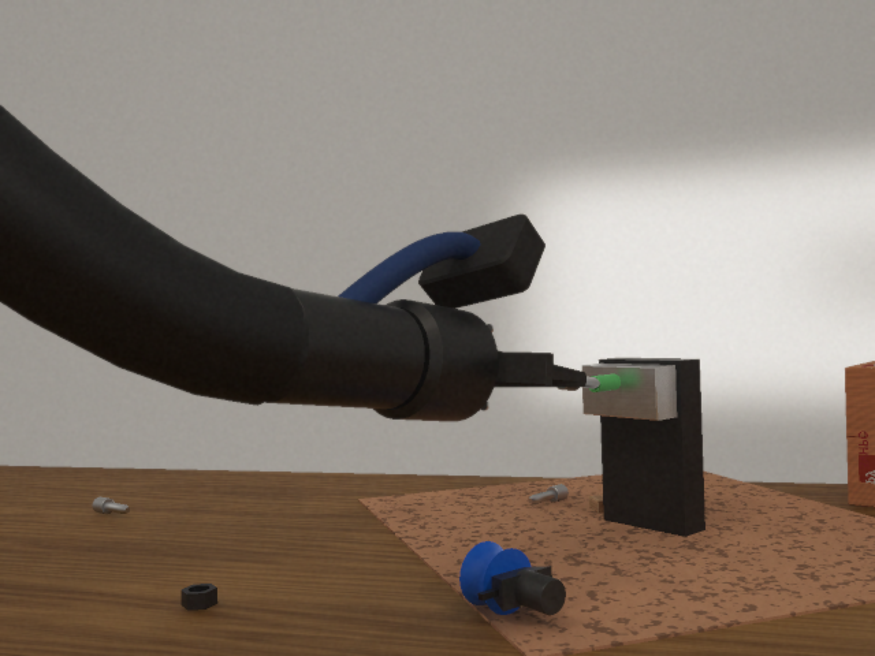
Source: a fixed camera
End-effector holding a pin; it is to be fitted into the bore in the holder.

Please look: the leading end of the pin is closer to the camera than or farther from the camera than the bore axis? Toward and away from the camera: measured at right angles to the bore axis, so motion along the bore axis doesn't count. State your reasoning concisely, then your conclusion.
Tip at (597, 383), bore at (593, 384)
Gap along the axis ≈ 8.0 mm
Pushed straight in, it lands at (605, 382)
Its miss has a component of 11.8 px closer to the camera
Scale that way ≈ 1.24 px/mm
Offset = 11.8 / 1.24 = 9.5 mm
Answer: Closer
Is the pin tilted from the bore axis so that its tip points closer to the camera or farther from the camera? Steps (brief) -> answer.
If it were straight, the pin would be seen about 40° from end-on
It's seen about 31° from end-on
Its rear end leans 40 - 31 = 9° closer to the camera, so its tip points farther from the camera
Answer: Farther
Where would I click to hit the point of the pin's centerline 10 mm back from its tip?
(588, 382)
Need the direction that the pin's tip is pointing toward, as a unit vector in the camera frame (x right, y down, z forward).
[0.67, 0.11, 0.74]
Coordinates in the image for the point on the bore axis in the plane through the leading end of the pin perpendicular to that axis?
(585, 385)
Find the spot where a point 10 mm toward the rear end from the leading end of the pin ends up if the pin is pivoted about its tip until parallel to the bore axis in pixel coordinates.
(586, 384)
